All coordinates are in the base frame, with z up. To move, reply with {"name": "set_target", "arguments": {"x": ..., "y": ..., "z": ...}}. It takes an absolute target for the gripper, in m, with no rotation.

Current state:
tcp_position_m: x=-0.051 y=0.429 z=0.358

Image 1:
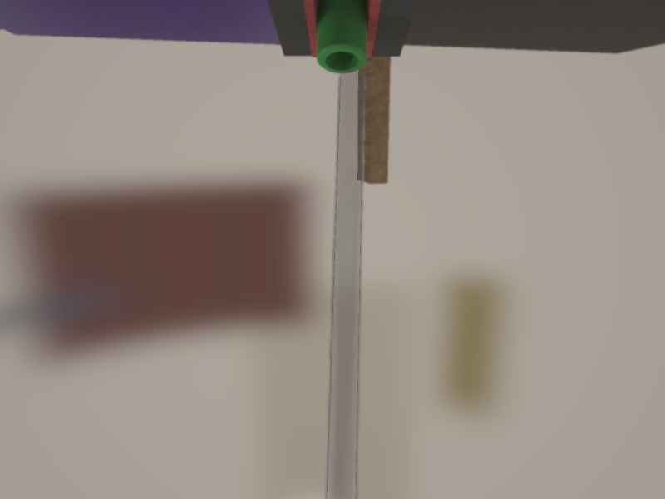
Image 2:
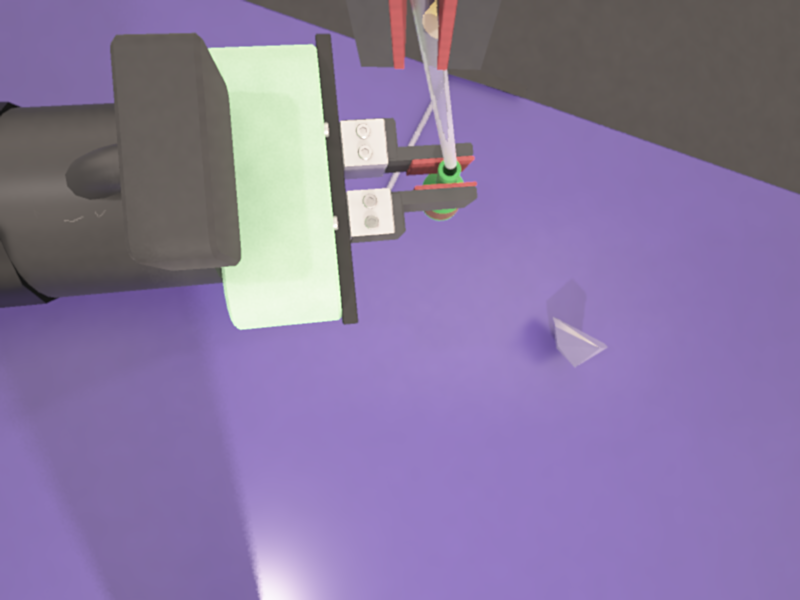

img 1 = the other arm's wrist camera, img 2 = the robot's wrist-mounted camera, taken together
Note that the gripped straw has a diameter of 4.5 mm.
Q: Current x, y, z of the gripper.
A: x=-0.051 y=0.429 z=0.358
